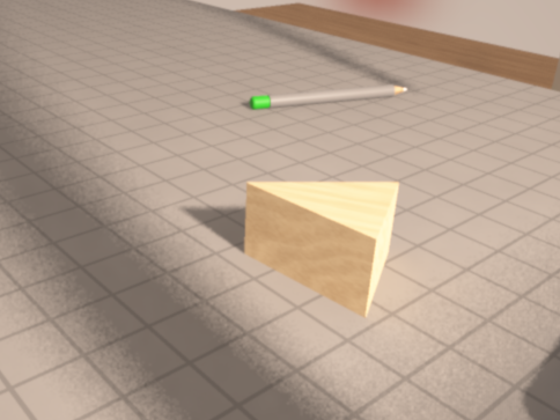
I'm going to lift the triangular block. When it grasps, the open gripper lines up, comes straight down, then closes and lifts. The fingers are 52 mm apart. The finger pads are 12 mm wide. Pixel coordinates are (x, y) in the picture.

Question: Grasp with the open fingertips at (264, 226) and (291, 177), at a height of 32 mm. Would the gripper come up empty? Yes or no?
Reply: No
